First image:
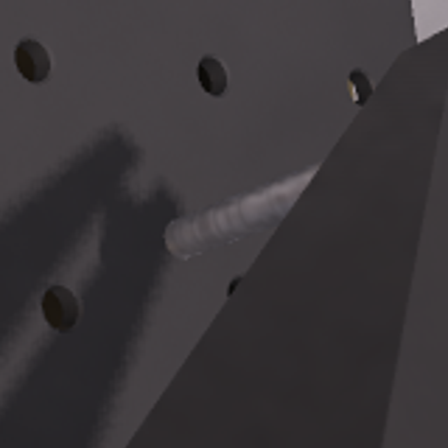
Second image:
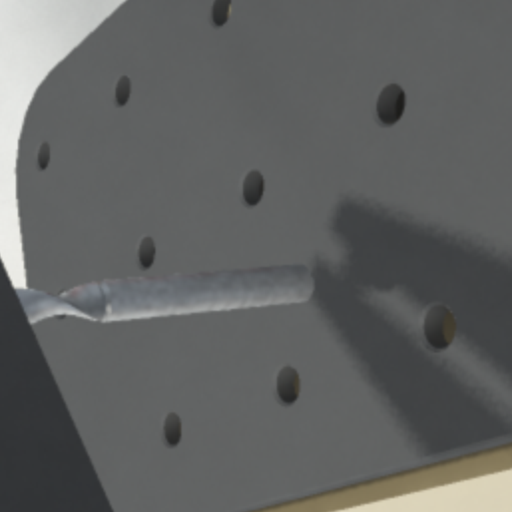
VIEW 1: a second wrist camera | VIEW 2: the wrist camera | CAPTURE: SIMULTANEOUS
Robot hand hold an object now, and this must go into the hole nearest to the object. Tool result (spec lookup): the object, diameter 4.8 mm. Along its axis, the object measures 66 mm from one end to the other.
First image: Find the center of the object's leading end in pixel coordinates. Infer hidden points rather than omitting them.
[178, 239]
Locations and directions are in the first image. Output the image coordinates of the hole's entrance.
[62, 307]
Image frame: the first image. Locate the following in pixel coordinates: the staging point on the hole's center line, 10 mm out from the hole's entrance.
[113, 295]
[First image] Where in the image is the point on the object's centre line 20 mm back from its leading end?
[284, 199]
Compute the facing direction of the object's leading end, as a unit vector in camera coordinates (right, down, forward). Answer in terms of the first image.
[-0.73, 0.32, 0.61]
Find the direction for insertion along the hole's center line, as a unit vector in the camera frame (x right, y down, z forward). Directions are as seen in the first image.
[-0.80, 0.26, 0.54]
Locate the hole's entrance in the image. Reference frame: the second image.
[436, 326]
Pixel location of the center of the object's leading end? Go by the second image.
[304, 282]
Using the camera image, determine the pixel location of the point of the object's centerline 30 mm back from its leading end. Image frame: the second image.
[95, 301]
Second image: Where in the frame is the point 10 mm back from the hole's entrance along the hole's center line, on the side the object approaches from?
[375, 325]
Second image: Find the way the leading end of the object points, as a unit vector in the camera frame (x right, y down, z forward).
[0.90, -0.06, 0.44]
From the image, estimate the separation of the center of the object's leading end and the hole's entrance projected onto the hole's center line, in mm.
14.8 mm
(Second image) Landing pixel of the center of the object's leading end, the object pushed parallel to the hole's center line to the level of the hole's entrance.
[394, 286]
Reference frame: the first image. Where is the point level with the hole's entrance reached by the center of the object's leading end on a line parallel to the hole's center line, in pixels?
[101, 259]
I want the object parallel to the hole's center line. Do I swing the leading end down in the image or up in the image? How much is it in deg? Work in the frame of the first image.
Up, 4 degrees
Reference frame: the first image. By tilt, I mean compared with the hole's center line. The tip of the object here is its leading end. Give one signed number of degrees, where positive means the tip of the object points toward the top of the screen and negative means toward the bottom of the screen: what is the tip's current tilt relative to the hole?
-4
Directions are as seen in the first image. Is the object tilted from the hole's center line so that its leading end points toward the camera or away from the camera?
Away
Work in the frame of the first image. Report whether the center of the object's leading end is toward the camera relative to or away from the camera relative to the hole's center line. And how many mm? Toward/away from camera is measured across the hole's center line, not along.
Away, 7.7 mm
